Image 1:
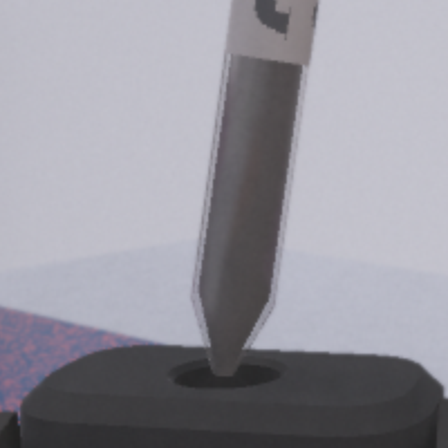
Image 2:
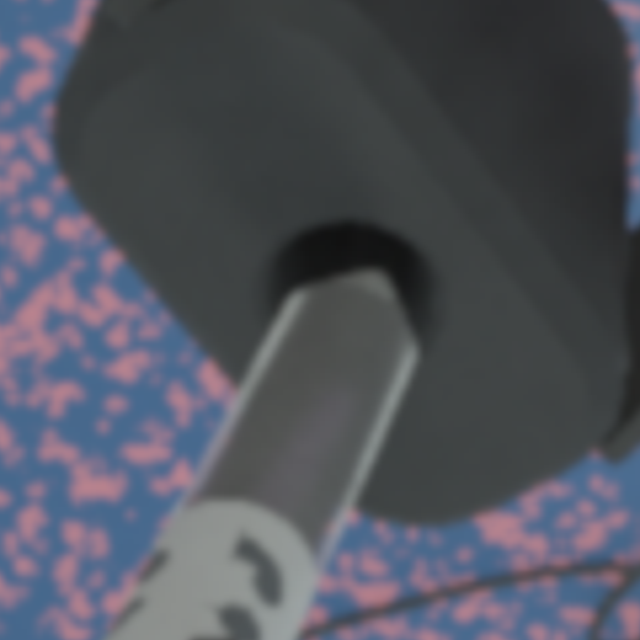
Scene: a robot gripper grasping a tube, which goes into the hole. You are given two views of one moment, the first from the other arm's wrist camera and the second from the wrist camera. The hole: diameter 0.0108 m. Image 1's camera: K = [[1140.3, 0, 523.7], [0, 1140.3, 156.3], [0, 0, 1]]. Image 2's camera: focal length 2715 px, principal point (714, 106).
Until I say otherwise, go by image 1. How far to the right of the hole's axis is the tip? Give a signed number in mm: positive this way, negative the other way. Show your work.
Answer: Tip at (222, 373), hole at (228, 371)
Gap along the axis ≈ 0.3 mm
Pushed straight in, it lands at (223, 376)
Its miss has a component of 5.2 px to the left
Scale that way ≈ 10.1 px/mm
Offset = 5.2 / 10.1 = 0.5 mm
Final answer: -0.5
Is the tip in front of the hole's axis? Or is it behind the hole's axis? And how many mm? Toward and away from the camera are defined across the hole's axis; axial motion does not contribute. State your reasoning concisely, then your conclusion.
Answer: Image 1: tip at (222, 373), hole at (228, 371)
Image 2: tip at (372, 286), hole at (350, 299)
Let g be the gap along the axis, d the offset away from image 1's camera, and s the offset to the right in image 1
s ≈ -0.5 mm
In image 1 it looks -0.2 mm out along the axis: 0.96 g + 0.27 d = -0.2
In image 2 it looks -1.0 mm out along the axis: 0.54 g + 0.77 d - 0.34 s = -1.0
Solving: g = 0.3 mm, d = -1.7 mm
Final answer: in front, 1.7 mm
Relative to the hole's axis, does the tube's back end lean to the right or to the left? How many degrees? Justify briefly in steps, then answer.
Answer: Tip at (222, 373)
30 mm back along its center line: (264, 81)
If it were straight, that would be at (220, 78)
The difference has a component of 44.0 px to the right
At about 10.32 px/mm, that's 44.0 / 10.32 = 4.3 mm
Its back end leans asin(4.3 / 30) = 8° that way, so its tip points to the left
Final answer: right, 8°
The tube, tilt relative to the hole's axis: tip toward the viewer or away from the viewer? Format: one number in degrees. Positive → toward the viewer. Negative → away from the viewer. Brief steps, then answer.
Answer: If it were straight, the tube would be seen about 74° from end-on
It's seen about 75° from end-on
Its back end leans 75 - 74 = 1° away from the viewer, so its tip points toward the viewer
Final answer: 1
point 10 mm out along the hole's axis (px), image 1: (227, 276)
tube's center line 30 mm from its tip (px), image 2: (246, 547)
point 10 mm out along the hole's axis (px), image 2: (332, 388)
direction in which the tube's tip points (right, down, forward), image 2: [0.11, -0.40, 0.91]
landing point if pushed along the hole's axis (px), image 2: (373, 283)
